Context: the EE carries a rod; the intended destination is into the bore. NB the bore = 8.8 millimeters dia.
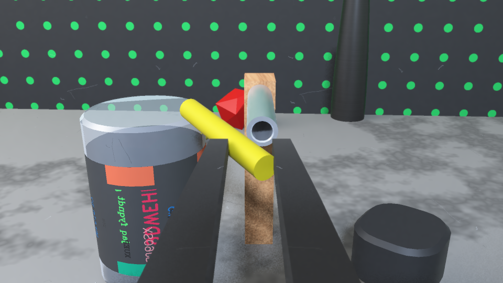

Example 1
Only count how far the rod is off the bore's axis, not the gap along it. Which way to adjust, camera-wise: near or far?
Far.

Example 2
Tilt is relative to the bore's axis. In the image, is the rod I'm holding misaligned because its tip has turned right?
No

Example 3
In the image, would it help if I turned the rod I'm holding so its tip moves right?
Yes

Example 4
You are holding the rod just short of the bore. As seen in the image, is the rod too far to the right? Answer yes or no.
No
